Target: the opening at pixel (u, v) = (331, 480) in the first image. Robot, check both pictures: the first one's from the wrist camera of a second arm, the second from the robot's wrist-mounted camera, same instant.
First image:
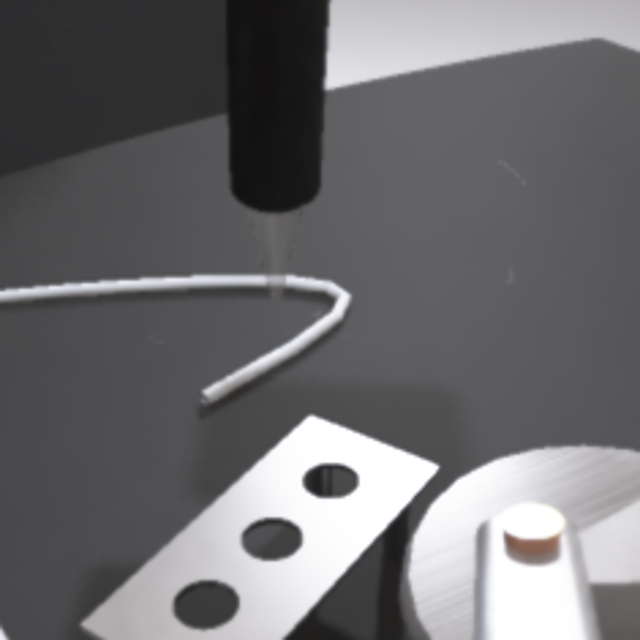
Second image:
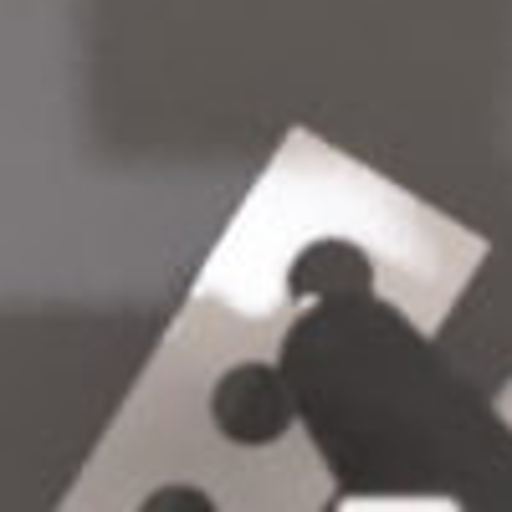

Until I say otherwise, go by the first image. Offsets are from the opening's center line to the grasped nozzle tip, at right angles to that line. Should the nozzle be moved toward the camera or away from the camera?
away from the camera
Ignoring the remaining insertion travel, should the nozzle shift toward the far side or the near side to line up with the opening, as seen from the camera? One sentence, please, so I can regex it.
It should shift toward the far side.
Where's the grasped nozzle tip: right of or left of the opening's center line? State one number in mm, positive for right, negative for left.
-9
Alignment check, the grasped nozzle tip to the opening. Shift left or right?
Right
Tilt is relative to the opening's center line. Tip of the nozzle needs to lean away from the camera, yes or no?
No
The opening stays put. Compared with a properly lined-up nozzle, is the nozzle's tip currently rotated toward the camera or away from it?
The tip is rotated 14° away from the camera.
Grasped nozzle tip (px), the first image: (275, 293)
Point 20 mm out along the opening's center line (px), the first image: (330, 390)
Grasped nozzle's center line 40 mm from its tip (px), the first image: (276, 72)
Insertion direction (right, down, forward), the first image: [-0.06, 0.78, 0.62]
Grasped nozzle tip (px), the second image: (307, 305)
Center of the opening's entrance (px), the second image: (331, 280)
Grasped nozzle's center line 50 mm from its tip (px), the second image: (422, 460)
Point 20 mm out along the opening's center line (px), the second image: (356, 275)
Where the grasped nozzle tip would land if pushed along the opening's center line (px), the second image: (264, 309)
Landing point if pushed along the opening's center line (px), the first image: (284, 492)
